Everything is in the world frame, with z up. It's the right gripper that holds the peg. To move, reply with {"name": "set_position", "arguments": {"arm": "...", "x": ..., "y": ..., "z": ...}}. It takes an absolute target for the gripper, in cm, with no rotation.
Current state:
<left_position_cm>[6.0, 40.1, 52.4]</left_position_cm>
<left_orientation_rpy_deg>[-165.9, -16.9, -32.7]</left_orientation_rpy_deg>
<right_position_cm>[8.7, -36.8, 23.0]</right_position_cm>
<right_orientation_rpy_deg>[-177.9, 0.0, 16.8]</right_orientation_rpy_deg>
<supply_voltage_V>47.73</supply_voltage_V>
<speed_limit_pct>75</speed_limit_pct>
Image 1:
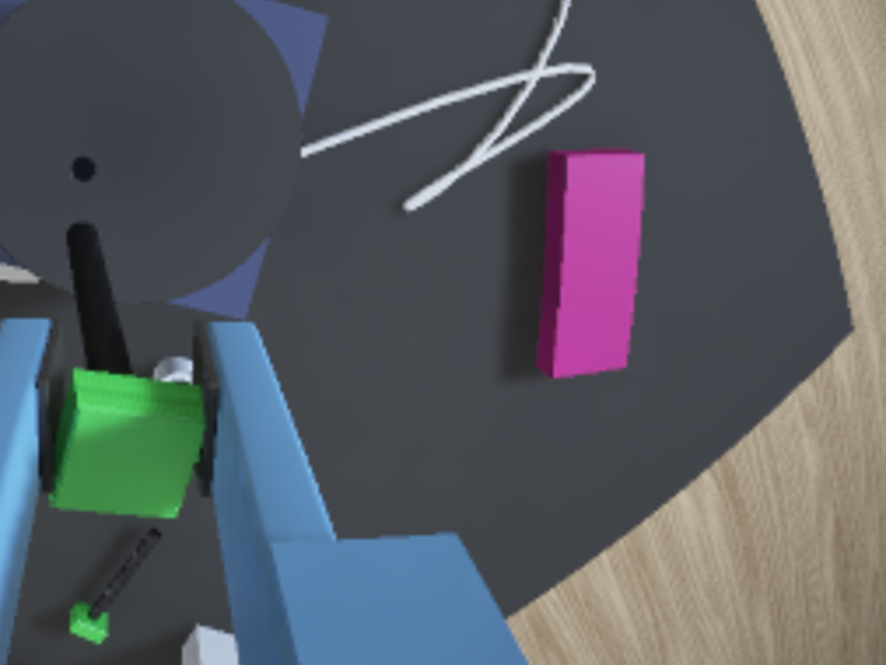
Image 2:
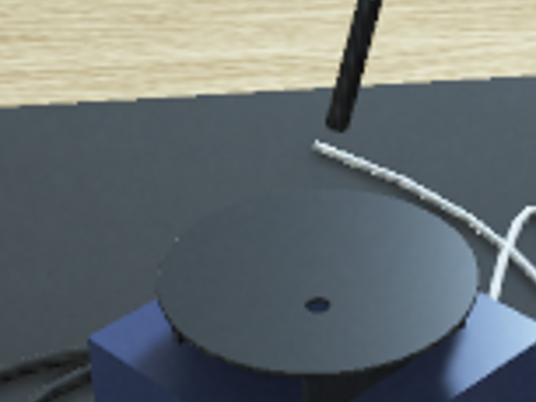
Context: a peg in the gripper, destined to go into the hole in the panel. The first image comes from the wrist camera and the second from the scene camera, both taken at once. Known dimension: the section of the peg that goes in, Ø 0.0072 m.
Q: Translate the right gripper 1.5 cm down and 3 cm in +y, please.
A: {"name": "set_position", "arguments": {"arm": "right", "x": 8.7, "y": -33.8, "z": 21.5}}

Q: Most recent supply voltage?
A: 47.73 V
